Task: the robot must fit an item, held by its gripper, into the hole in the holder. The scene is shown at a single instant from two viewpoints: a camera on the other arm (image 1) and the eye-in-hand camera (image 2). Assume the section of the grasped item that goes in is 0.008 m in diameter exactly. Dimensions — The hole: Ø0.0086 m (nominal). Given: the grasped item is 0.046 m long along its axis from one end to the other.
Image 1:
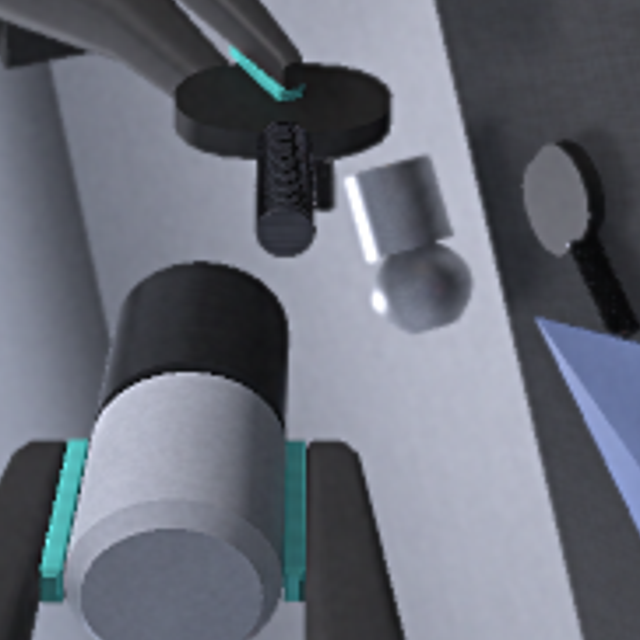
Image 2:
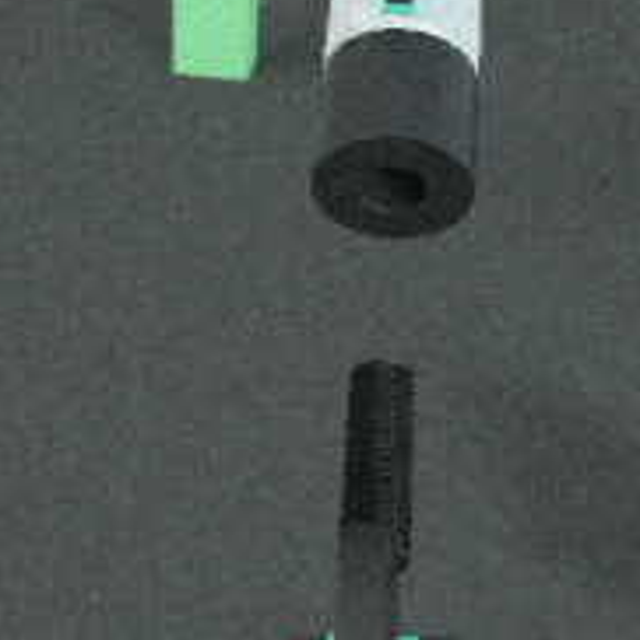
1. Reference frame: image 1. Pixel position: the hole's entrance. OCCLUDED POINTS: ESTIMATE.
[202, 333]
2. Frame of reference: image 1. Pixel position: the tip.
[285, 233]
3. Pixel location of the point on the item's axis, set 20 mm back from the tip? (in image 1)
[284, 158]
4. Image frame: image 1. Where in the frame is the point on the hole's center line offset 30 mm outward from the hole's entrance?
[218, 196]
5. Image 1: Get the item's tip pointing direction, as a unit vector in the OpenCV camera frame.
[0.08, 0.36, -0.93]
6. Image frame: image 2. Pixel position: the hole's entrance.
[393, 190]
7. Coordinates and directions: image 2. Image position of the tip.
[382, 374]
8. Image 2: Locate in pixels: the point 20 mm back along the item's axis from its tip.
[375, 528]
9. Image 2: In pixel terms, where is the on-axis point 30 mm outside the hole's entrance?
[378, 403]
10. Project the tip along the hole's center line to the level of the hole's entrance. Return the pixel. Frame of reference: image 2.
[392, 234]
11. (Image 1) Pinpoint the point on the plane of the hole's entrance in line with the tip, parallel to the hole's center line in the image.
[282, 331]
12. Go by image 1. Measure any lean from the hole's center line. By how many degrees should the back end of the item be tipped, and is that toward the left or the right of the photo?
1.5°, toward the right.
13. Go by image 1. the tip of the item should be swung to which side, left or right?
left
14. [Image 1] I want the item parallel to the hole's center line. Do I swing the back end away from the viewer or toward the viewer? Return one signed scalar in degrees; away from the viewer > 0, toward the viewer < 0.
-1.4
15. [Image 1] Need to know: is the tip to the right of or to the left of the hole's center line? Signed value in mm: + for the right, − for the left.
9
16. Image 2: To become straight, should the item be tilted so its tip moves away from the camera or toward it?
It should be tilted so its tip moves toward the camera.
